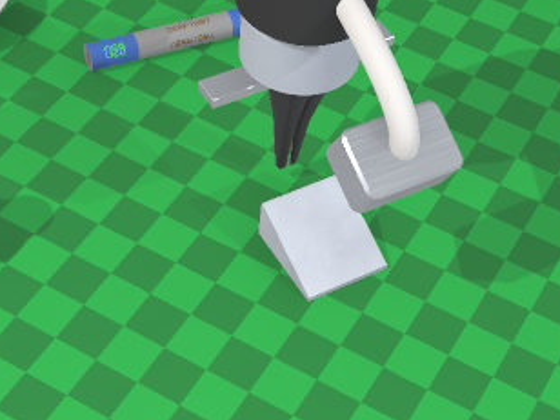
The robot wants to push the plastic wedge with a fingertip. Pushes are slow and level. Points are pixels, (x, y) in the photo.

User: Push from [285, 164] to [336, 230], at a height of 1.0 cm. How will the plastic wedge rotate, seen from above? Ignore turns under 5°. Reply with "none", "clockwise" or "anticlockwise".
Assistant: clockwise

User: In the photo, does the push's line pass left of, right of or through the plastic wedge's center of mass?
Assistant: Right of it

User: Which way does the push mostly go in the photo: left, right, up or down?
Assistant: down
